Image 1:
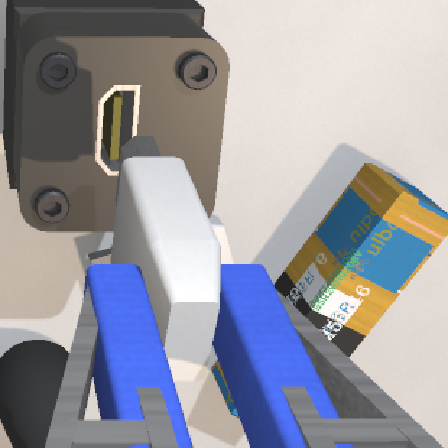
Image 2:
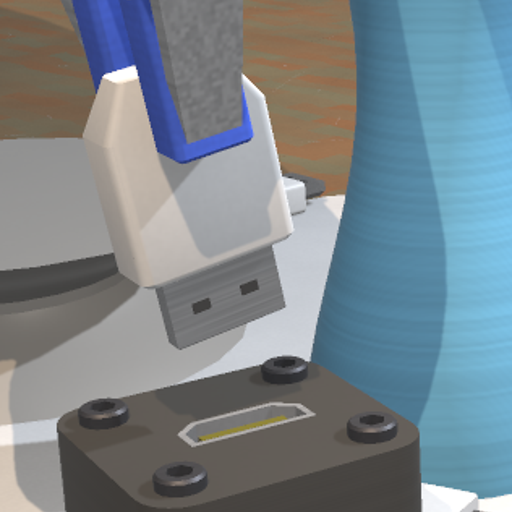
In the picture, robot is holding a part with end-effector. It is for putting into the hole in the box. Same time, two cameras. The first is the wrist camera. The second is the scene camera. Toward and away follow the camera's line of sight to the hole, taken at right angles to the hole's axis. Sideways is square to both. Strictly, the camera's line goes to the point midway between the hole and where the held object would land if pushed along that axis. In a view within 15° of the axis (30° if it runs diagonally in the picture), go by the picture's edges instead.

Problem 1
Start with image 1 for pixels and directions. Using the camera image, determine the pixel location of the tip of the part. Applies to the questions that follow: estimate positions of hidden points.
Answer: [132, 173]
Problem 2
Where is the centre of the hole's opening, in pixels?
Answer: [117, 131]
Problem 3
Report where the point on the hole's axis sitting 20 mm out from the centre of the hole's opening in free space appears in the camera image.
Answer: [144, 187]
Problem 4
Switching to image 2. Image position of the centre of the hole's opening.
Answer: [243, 421]
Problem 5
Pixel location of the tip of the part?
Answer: [225, 324]
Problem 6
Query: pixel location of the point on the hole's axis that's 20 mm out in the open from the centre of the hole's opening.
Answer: [232, 264]
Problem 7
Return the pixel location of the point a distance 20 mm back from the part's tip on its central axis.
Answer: [186, 166]
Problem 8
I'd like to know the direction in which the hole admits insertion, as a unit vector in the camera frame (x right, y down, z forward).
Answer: [0.01, 0.95, 0.31]
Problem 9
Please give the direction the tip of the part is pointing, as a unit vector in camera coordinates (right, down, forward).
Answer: [0.14, 0.90, 0.40]
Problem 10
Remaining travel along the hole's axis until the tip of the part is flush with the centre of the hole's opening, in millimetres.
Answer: 12.8 mm
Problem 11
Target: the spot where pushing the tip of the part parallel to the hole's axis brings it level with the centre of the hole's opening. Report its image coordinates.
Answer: [232, 424]
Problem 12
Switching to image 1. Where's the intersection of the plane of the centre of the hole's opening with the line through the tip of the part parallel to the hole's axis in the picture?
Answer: [116, 138]
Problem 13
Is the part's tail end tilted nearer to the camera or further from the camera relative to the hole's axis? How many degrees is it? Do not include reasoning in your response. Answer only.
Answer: further, 9°
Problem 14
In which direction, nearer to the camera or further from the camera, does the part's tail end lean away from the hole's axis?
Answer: further
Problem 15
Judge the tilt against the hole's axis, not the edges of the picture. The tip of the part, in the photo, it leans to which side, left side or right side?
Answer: right
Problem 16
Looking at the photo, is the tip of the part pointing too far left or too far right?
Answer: It's pointing too far right.
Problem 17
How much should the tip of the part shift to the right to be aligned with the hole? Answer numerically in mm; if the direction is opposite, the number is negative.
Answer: +0.7
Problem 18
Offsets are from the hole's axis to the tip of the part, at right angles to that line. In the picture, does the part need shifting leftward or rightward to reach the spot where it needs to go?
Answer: It needs shifting rightward.
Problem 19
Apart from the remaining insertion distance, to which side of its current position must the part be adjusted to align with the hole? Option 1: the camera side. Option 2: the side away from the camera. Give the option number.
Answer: 1
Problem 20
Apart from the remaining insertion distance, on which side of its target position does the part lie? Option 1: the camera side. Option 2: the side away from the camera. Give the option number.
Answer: 2
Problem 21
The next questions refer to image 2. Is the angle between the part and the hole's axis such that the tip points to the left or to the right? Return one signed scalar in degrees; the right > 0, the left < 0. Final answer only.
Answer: +9
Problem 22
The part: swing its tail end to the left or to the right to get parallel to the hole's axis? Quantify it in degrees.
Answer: right, 9°
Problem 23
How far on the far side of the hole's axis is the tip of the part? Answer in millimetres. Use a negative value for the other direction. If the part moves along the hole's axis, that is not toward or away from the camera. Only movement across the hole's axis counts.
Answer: -0.5
